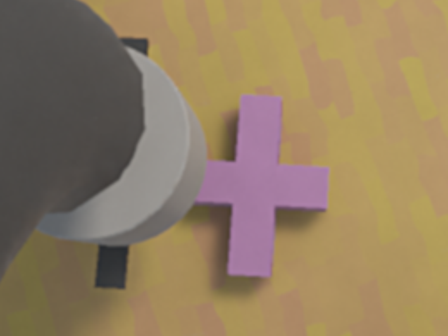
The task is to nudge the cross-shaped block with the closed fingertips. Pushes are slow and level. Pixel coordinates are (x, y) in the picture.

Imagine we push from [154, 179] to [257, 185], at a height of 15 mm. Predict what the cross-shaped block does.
It slides along with almost no turn.
